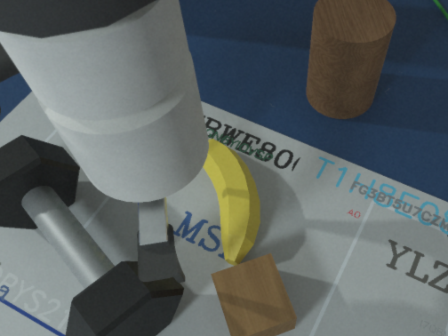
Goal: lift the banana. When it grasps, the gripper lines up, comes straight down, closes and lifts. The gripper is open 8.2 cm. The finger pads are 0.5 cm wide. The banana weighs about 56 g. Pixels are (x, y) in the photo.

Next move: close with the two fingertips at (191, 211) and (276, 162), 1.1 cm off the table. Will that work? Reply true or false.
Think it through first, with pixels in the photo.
Way in: clear.
The fingers overlap it by 1.6 cm from their tips.
Width at the pads: 3.3 cm
Once gripped, the pads press on it about 15° from head-on.
Weight: about 56 g
Center of mass: (230, 190), 0.1 cm horizontally from the middle of where it's gripped
The pads can hold that.
Answer: true
